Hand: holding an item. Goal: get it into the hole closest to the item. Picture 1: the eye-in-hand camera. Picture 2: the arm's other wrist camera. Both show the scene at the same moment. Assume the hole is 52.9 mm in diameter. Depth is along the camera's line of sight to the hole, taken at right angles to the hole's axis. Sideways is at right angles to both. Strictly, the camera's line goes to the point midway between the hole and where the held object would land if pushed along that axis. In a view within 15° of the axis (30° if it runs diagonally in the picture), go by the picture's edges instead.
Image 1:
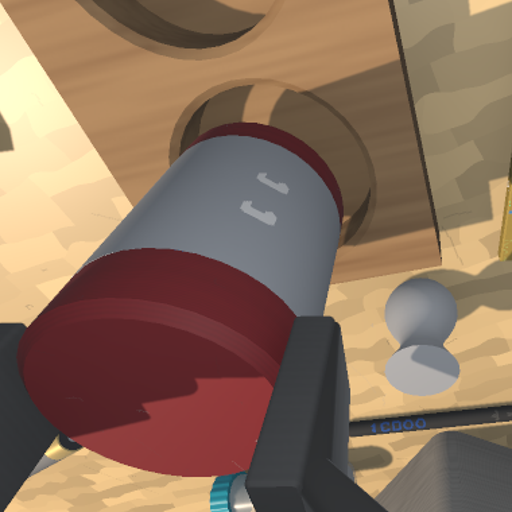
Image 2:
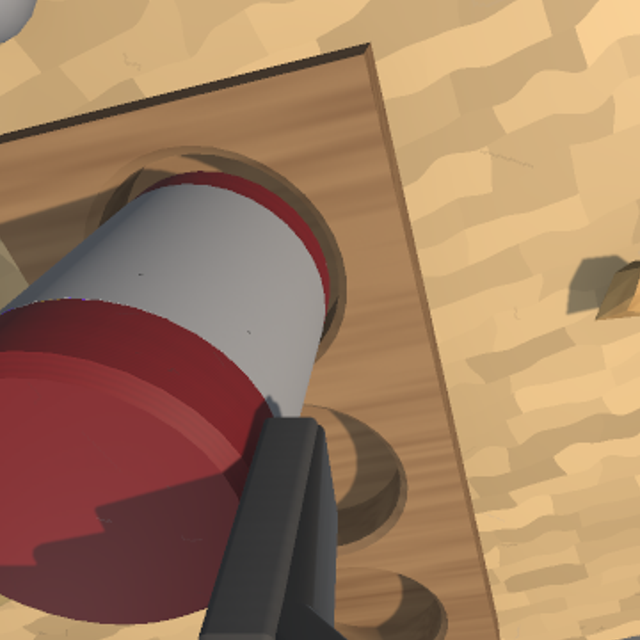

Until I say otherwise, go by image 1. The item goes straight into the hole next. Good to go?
No. Shift the item 4 mm toward the camera. Then guide it straight in.
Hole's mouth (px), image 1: [275, 187]
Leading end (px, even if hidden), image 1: [263, 201]
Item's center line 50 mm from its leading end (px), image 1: [206, 320]
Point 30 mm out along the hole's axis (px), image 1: [247, 246]
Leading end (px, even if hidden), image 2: [226, 276]
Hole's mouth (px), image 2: [217, 282]
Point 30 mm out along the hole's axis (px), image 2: [175, 351]
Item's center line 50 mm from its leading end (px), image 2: [143, 412]
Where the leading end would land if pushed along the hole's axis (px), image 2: [229, 271]
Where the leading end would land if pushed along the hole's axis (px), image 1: [266, 196]
